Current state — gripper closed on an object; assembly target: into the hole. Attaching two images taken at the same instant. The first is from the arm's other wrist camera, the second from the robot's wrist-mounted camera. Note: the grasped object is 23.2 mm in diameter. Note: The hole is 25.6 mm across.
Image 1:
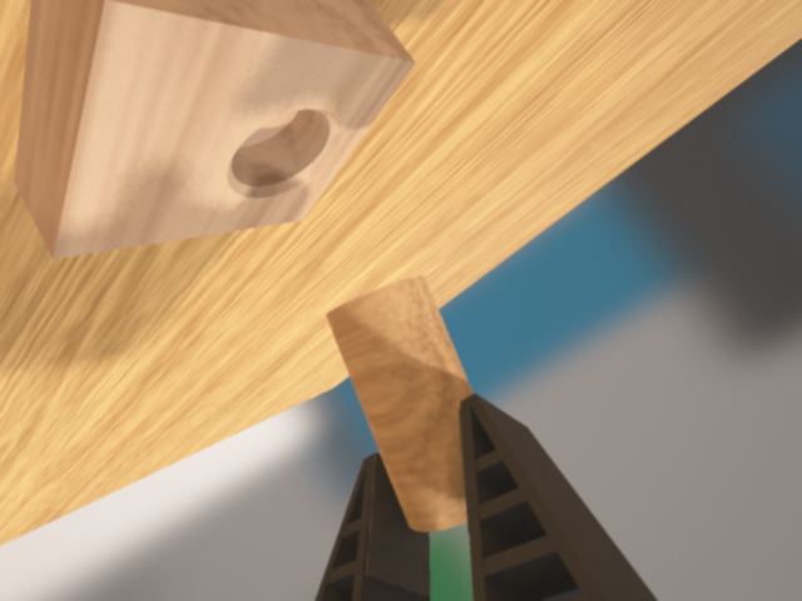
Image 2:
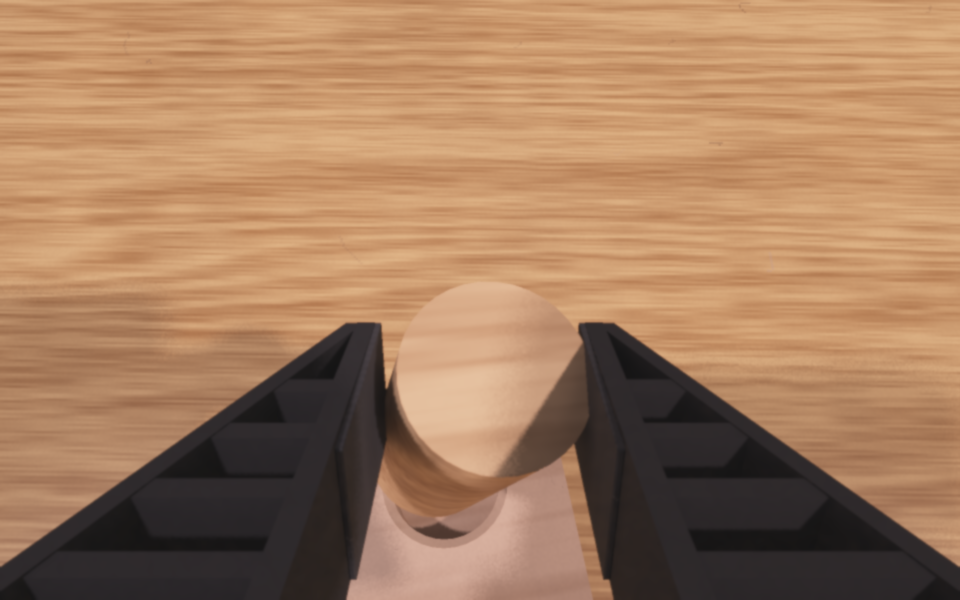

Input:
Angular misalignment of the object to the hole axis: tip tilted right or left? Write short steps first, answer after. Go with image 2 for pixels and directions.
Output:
Tip at [434, 449]
30 mm back along its center line: [467, 409]
If it were straight, that would be at [420, 408]
The difference has a component of 46.7 px right
At about 7.22 px/mm, that's 46.7 / 7.22 = 6.5 mm
Its back end leans asin(6.5 / 30) = 13° that way, so its tip points left
Answer: left
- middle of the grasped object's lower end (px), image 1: [375, 295]
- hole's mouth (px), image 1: [287, 157]
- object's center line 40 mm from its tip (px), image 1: [445, 468]
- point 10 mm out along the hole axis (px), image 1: [308, 190]
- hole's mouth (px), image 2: [445, 481]
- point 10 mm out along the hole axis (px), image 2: [442, 474]
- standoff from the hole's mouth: 39.4 mm
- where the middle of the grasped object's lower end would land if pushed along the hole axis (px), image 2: [445, 481]
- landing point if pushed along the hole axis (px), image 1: [286, 157]
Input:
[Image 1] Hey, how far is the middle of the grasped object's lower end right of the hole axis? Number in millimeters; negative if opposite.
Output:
-0.1
